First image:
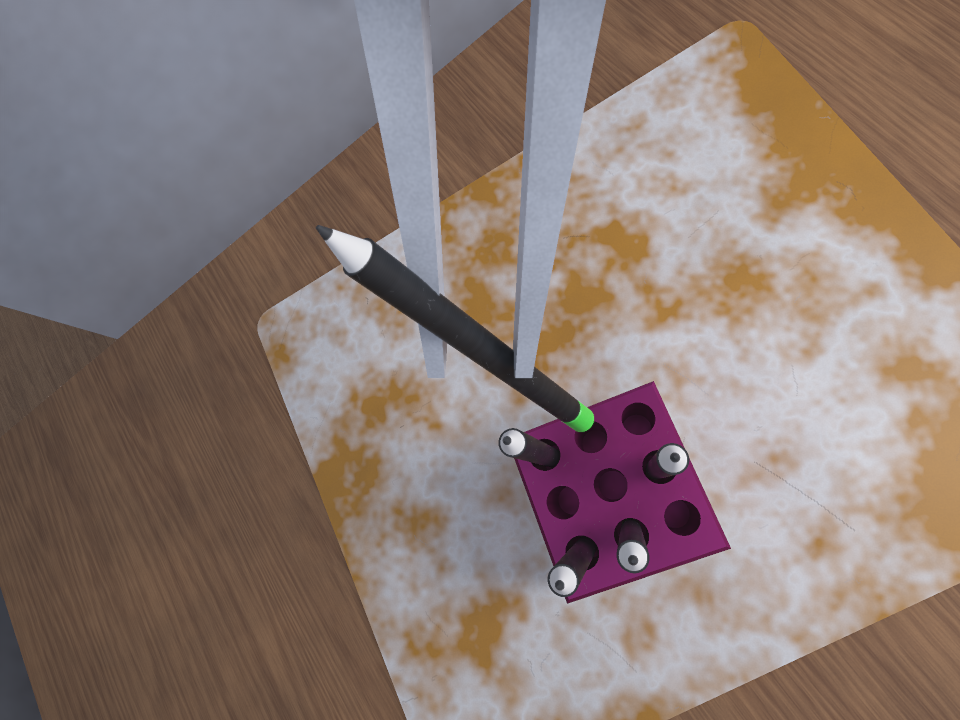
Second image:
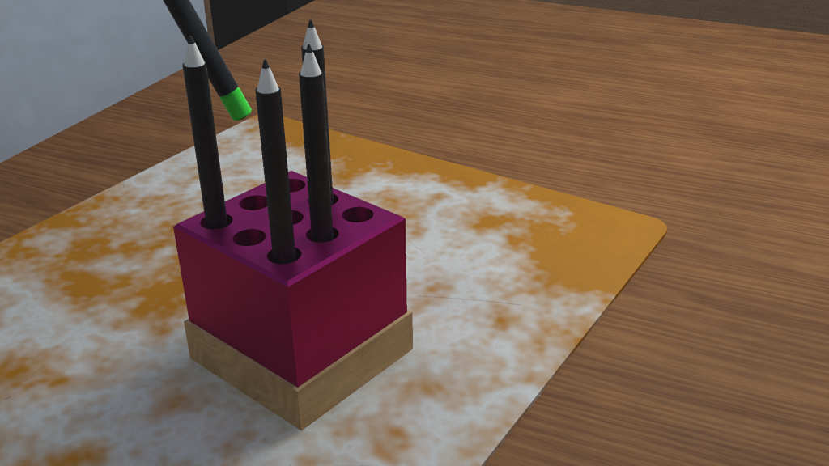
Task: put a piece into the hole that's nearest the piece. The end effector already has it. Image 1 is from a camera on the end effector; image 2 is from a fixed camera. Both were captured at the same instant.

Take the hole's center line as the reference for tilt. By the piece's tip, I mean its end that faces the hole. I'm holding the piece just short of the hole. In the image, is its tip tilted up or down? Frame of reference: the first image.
Down

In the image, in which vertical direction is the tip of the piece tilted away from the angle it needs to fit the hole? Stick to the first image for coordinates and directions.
Down
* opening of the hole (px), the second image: (254, 202)

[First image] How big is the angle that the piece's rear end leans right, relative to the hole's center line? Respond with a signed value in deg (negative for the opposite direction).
-20
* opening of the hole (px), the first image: (590, 436)
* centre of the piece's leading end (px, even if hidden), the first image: (583, 420)
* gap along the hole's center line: 41.5 mm
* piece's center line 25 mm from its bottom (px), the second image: (213, 65)
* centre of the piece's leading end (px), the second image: (243, 116)
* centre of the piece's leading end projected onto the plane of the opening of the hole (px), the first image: (590, 431)
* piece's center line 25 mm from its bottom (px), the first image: (552, 398)
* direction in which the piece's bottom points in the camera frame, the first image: [0.56, 0.39, 0.74]
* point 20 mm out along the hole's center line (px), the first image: (587, 432)
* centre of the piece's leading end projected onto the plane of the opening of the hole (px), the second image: (252, 200)

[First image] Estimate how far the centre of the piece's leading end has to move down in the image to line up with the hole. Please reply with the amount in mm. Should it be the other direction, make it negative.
2.5

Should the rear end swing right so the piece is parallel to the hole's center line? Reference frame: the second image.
yes

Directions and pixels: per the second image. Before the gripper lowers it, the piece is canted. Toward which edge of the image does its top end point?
Left
